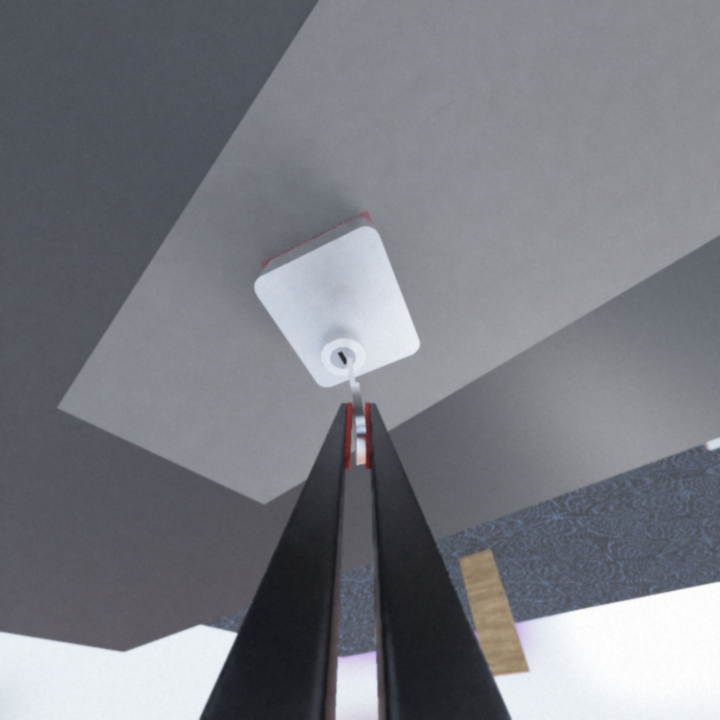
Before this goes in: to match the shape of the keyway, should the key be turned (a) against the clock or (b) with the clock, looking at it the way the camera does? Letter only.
a
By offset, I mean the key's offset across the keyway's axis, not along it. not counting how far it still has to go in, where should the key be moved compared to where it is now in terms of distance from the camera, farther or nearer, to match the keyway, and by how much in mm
farther, 2.6 mm
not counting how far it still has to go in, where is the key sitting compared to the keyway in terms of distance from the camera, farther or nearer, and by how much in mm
nearer, 2.6 mm
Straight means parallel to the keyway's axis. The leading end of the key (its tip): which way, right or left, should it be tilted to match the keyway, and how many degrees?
Right, 2°
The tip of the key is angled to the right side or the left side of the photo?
It is angled to the left side.
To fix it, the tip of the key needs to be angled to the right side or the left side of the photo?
It needs to be angled to the right side.
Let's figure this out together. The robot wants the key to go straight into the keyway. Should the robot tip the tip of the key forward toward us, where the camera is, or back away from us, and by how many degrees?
Back away from us, 7 degrees.
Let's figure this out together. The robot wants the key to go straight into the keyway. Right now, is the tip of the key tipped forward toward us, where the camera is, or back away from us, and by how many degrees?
Forward toward us, 7 degrees.
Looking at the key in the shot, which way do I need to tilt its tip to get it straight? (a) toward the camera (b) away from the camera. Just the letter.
b
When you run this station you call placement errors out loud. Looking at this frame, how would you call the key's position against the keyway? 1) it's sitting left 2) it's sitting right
2
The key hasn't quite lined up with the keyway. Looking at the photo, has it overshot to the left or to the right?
It has overshot to the right.
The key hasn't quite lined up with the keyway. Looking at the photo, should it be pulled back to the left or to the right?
It should be pulled back to the left.
